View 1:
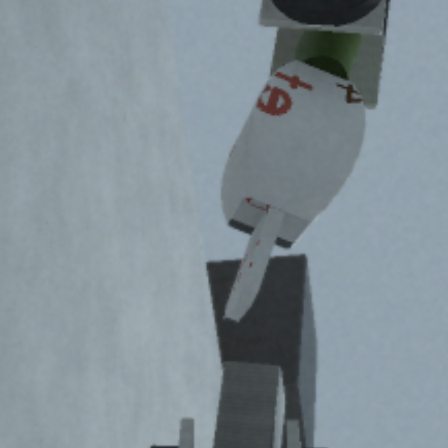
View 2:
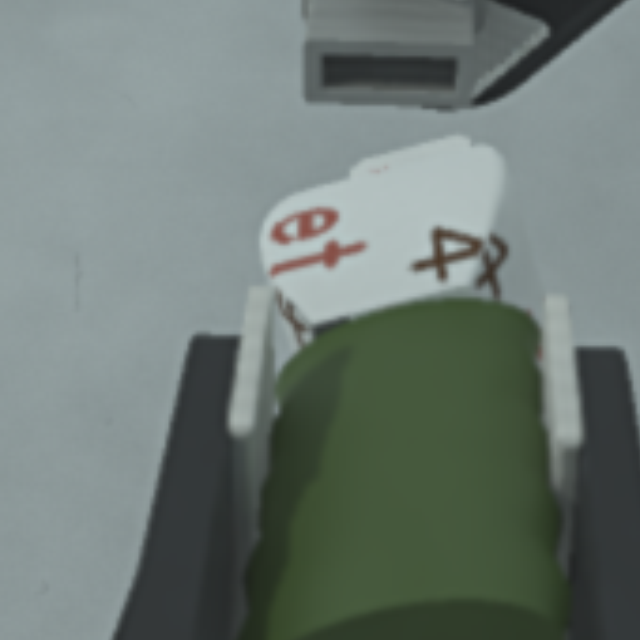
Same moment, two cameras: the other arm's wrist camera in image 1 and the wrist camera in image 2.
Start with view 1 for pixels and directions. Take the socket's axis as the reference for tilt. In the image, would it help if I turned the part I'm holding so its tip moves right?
Yes
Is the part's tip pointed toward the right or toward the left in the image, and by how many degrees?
Toward the left, 11°
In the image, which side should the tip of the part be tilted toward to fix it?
Right
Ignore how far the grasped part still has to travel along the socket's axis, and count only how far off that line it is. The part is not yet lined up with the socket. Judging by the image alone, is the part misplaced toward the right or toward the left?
Toward the left
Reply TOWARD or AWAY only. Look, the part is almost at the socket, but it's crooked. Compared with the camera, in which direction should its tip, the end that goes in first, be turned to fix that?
TOWARD
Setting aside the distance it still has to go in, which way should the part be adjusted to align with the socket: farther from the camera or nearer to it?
Farther
